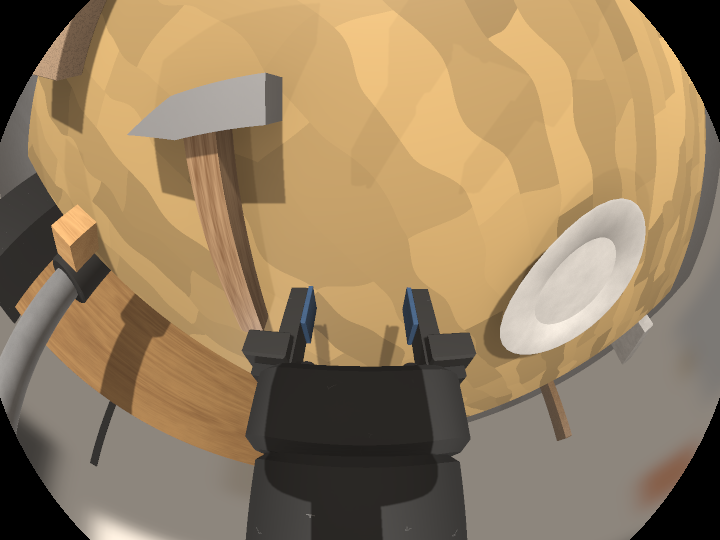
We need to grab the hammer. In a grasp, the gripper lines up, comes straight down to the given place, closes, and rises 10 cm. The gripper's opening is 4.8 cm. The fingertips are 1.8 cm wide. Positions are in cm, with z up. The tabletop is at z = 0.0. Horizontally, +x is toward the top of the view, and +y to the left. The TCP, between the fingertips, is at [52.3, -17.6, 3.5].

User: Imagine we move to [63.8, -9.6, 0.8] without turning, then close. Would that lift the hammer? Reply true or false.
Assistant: false

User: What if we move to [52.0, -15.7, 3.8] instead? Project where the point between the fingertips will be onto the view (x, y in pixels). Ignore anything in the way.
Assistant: [324, 306]

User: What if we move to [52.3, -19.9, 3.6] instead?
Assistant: [401, 298]

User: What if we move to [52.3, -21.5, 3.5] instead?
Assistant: [430, 297]

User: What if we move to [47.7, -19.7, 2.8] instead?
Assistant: [389, 336]
